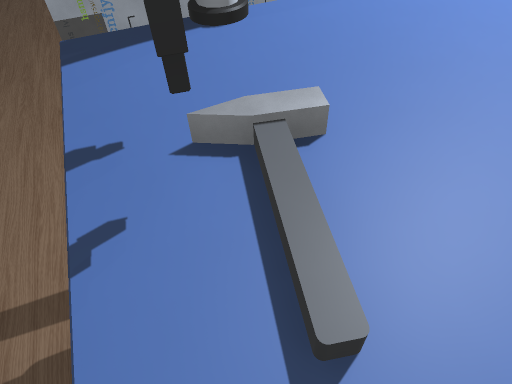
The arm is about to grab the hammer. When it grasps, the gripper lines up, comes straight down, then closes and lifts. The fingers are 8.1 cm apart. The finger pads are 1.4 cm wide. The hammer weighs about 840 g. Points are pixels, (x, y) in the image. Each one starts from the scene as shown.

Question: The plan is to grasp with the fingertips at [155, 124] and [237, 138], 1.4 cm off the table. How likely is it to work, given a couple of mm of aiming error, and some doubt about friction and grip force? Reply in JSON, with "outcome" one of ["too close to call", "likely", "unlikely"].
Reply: {"outcome": "unlikely"}

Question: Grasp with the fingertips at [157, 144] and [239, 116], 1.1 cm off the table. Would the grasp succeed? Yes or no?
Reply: No
